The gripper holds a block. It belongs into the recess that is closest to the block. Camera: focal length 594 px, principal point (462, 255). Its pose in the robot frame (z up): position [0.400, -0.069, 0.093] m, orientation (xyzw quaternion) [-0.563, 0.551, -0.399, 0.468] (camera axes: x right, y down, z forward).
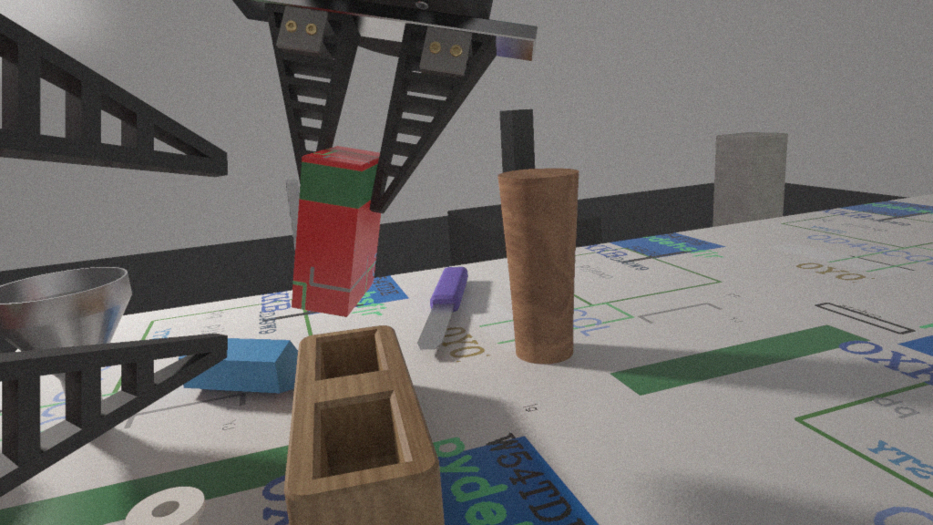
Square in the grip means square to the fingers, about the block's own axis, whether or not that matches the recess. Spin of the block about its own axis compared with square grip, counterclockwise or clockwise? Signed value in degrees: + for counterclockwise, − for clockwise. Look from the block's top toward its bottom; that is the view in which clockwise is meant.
3
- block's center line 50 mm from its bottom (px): (347, 169)
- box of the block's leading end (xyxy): [292, 276, 372, 317]
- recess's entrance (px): (349, 352)
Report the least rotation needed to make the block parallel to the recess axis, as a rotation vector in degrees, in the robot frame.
[-12, 1, 0]
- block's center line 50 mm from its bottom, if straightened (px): (319, 167)
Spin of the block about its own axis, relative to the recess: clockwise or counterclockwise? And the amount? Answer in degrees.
clockwise, 18 degrees
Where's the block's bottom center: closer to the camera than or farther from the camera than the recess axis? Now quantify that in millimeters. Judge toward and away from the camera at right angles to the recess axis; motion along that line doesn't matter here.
closer, 14.6 mm
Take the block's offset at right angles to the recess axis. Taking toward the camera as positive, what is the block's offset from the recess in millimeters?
14.6 mm
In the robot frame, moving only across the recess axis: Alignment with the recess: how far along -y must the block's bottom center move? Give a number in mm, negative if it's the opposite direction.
-1.7
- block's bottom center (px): (335, 295)
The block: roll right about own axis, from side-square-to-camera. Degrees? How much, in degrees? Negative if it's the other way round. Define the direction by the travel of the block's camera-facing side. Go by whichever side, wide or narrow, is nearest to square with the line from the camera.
-15
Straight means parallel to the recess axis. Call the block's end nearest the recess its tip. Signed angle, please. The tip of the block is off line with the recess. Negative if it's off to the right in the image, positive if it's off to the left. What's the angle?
11°
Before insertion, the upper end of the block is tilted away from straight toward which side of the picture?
Right
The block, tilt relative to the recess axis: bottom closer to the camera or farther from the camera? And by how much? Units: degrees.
farther, 5 degrees
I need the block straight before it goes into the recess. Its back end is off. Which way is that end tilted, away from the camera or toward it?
Toward the camera.
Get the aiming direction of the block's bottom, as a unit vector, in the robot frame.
[0.02, 0.21, -0.98]
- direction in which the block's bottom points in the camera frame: [-0.15, 0.95, 0.27]
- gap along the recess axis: 30.7 mm
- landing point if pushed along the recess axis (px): (344, 366)
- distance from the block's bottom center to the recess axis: 14.9 mm
